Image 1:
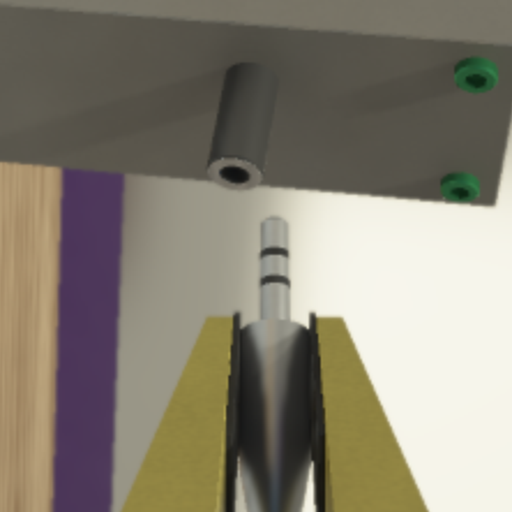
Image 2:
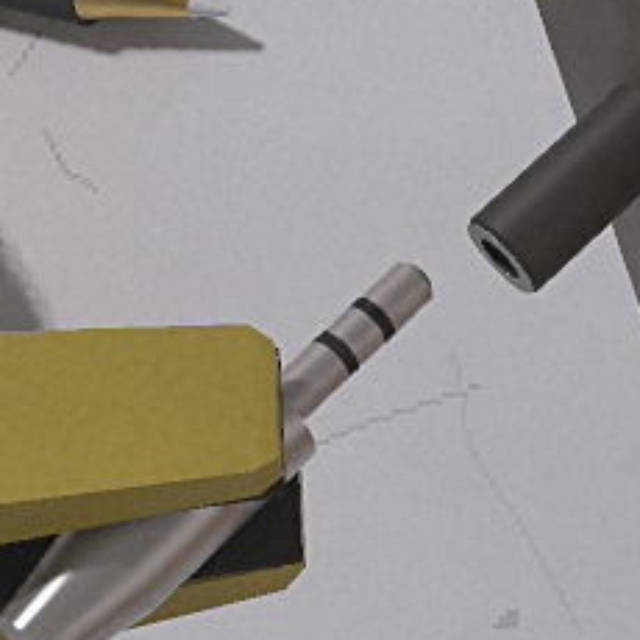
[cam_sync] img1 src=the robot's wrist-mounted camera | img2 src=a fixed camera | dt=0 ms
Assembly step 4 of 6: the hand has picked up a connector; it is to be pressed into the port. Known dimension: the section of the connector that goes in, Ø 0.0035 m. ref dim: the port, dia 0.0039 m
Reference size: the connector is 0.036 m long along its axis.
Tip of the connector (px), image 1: [274, 221]
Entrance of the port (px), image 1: [234, 174]
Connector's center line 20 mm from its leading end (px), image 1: [274, 384]
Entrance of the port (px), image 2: [500, 258]
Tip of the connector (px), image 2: [419, 276]
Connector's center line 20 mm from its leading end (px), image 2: [207, 476]
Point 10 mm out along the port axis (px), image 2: [396, 354]
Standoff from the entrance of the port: 6.1 mm
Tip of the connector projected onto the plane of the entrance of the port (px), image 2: [483, 217]
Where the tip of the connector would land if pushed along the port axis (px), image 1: [281, 178]
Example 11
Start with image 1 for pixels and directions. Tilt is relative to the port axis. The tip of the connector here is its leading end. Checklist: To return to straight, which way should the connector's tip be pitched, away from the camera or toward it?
The tip should be pitched 4° away from the camera.
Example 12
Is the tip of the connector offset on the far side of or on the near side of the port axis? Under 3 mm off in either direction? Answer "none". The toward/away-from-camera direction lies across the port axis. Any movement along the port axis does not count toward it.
none
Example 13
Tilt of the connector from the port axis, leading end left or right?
Left
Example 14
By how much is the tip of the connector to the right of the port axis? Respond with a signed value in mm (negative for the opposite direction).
5.7
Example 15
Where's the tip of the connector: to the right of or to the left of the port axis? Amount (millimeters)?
5.7 mm right
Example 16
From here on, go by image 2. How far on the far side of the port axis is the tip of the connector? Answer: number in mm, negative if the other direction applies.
-4.9
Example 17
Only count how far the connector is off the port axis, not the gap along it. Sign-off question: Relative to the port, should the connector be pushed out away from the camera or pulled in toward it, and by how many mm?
Out away from the camera, 4.9 mm
